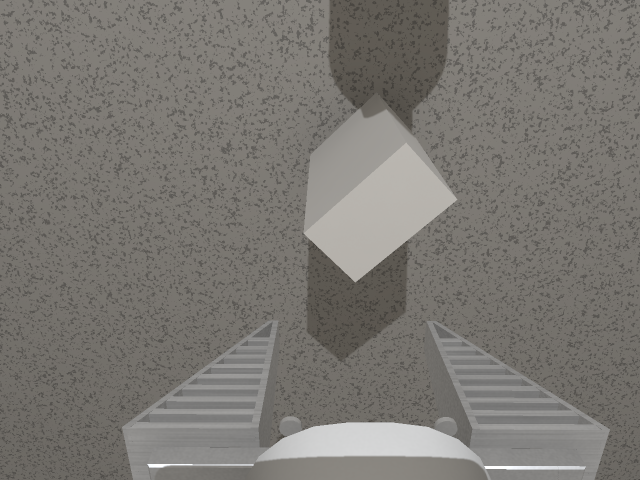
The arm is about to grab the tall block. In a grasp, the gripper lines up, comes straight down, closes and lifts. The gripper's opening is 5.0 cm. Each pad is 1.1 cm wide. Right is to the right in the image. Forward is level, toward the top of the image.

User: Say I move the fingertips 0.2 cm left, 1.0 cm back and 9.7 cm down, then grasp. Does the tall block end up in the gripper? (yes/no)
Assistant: no

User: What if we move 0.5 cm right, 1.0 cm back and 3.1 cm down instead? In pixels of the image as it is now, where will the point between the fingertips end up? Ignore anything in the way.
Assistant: (359, 310)

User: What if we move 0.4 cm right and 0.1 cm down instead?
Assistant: (363, 333)

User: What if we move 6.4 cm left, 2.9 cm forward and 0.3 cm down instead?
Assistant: (158, 253)

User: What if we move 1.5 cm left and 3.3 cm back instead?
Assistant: (308, 408)
